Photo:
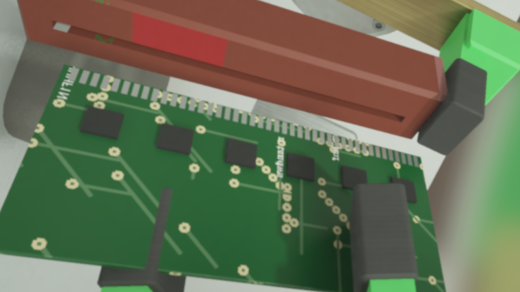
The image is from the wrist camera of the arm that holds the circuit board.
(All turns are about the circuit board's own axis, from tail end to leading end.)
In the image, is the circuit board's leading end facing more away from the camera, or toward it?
Away

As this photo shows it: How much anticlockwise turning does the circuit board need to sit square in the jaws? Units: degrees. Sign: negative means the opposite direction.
24
